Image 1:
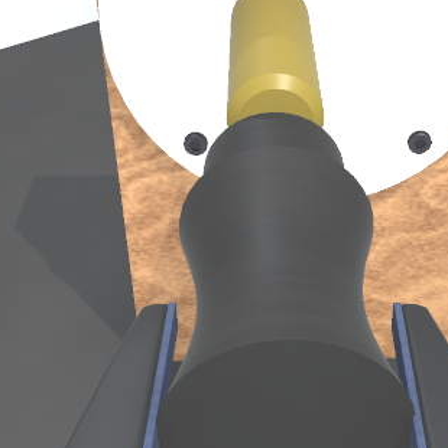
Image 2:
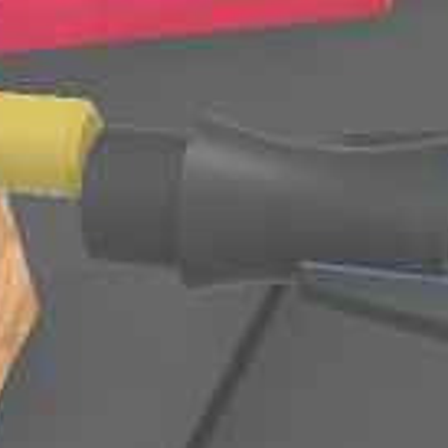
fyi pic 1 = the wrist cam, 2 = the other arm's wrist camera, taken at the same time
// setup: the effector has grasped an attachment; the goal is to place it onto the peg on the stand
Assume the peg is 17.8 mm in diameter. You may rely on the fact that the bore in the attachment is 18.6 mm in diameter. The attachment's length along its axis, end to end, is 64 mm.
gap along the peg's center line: 1 mm
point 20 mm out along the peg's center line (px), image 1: (278,181)
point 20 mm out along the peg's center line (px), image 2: (199,159)
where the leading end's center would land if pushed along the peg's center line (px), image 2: (101,194)
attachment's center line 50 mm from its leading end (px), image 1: (282,358)
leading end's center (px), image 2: (104,194)
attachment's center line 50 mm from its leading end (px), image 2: (368,220)
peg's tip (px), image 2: (92,150)
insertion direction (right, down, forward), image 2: [-0.98, -0.11, 0.17]
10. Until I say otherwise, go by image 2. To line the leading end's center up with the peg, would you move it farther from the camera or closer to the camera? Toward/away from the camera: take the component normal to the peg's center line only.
closer
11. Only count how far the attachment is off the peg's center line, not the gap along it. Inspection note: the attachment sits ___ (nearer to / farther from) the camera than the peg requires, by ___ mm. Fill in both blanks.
Farther from, 6 mm
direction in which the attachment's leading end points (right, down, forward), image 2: [-0.98, -0.11, 0.17]
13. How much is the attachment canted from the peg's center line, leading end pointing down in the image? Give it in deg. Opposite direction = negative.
0
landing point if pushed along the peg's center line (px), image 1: (274,173)
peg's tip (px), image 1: (275,124)
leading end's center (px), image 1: (274,175)
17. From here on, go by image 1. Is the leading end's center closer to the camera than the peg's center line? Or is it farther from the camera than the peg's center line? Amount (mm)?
farther, 10 mm
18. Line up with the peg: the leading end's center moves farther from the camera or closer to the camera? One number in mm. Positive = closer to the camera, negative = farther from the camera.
10
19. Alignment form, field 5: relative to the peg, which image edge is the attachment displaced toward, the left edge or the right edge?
Left edge
